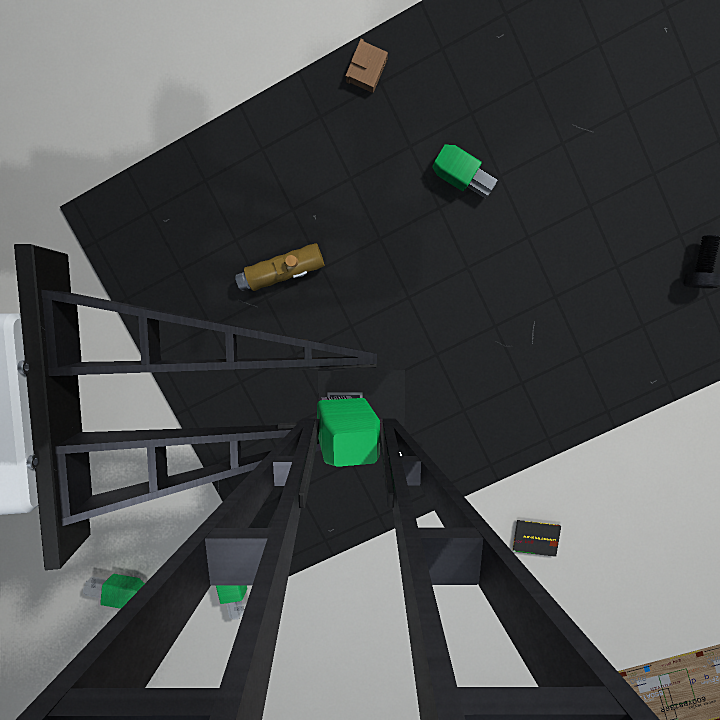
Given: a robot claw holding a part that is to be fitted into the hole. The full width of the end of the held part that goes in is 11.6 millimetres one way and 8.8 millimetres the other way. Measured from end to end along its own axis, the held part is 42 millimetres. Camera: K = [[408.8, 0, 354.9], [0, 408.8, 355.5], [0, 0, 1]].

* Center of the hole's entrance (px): (345, 403)
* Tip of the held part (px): (336, 404)
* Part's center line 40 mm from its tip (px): (354, 446)
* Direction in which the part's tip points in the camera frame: [-0.18, -0.20, 0.96]

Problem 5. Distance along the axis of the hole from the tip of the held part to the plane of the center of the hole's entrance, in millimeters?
Hard to tell when looking along the axis: about 0 to 14 mm. A side view would help.
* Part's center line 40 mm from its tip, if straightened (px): (331, 434)
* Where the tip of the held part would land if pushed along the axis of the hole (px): (336, 401)

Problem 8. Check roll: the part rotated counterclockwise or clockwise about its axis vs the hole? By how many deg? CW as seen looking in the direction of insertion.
0°

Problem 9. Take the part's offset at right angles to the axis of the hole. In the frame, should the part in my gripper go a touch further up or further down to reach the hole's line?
down

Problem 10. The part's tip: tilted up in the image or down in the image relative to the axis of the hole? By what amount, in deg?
Up, 6°

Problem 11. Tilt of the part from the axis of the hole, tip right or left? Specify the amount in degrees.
Left, 10°

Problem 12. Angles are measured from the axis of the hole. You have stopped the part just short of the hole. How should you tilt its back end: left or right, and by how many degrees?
Left, 10°
